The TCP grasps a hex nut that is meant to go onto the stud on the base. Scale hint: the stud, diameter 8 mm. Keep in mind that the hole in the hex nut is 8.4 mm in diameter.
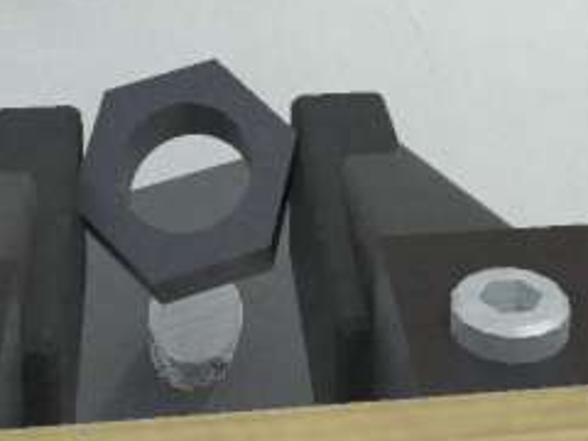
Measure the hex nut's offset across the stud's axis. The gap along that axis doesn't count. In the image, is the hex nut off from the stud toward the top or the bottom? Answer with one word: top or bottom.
top

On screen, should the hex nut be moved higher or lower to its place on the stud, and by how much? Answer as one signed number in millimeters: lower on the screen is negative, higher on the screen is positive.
-4 mm

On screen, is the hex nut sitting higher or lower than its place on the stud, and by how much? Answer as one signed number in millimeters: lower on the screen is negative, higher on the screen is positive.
+4 mm

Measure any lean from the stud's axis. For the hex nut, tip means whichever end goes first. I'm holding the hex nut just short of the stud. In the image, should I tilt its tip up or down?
Up

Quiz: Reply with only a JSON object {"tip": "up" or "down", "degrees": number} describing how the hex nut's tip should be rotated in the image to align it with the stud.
{"tip": "up", "degrees": 3}

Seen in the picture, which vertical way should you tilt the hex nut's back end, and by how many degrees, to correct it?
Down, 3°

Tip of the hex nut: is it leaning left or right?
Right.

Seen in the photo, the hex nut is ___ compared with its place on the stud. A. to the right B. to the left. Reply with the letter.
B
